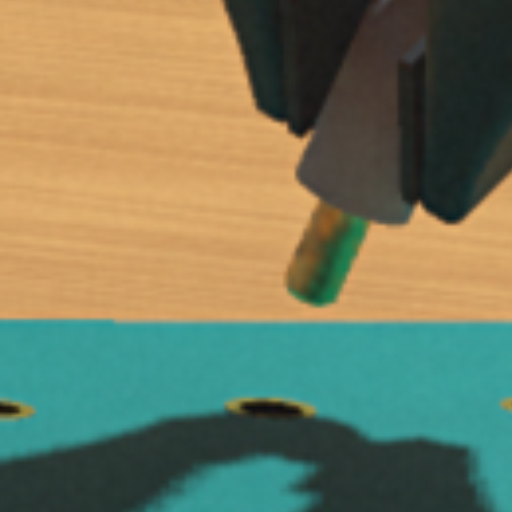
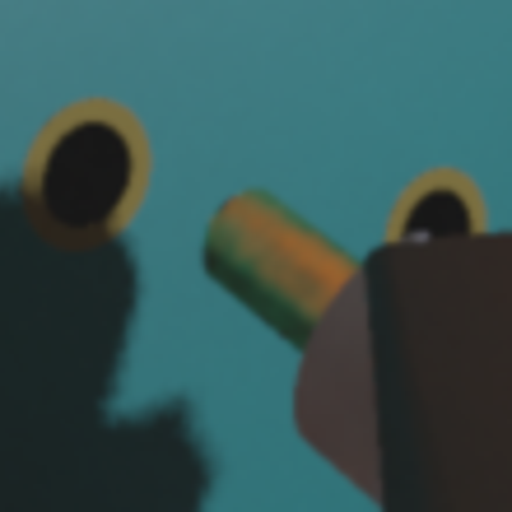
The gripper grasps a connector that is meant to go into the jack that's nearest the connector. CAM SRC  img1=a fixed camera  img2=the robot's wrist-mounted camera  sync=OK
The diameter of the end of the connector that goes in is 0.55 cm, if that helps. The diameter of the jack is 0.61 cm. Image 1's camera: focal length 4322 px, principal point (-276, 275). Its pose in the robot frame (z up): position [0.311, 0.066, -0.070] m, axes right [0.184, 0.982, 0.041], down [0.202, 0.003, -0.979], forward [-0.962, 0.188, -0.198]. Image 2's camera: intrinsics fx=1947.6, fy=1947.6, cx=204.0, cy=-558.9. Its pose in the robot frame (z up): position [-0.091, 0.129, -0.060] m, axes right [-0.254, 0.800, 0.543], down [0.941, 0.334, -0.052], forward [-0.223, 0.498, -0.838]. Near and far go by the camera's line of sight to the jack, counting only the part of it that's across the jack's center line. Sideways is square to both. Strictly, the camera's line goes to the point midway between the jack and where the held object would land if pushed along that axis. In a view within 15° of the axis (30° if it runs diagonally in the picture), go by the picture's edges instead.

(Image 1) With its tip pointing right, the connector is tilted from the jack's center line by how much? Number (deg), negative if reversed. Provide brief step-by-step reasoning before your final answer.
Tip at (306, 297)
20 mm back along its center line: (390, 111)
If it were straight, that would be at (320, 89)
The difference has a component of 70.8 px right
At about 10.76 px/mm, that's 70.8 / 10.76 = 6.6 mm
Its back end leans asin(6.6 / 20) = 19° that way, so its tip points left
Answer: -19

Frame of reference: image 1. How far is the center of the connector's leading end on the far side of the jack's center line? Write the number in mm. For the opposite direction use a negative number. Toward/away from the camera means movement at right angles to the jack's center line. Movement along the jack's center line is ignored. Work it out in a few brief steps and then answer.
Image 1: tip at (306, 297), jack at (270, 408)
Image 2: tip at (229, 226), jack at (87, 174)
Let g be the gap along the axis, d the offset away from image 1's camera, and s the offset to the right in image 1
s ≈ 2.6 mm
In image 1 it looks 10.8 mm out along the axis: 0.98 g + 0.22 d = 10.8
In image 2 it looks -1.1 mm across the axis (down is positive): -1.0 d + 0.08 s = -1.1
Solving: g = 10.7 mm, d = 1.3 mm
Answer: 1.3

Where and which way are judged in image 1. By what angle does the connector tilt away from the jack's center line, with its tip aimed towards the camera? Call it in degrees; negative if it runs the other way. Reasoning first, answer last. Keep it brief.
If it were straight, the connector would be seen about 79° from end-on
It's seen about 72° from end-on
Its back end leans 79 - 72 = 7° towards the camera, so its tip points away from the camera
Answer: -7
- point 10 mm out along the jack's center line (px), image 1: (277, 305)
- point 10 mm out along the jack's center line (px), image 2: (177, 222)
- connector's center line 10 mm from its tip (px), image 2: (360, 330)
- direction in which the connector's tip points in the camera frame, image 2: [-0.67, -0.26, 0.70]
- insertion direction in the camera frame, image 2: [-0.54, 0.05, 0.84]
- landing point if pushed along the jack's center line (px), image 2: (129, 174)
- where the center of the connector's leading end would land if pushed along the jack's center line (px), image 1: (298, 407)
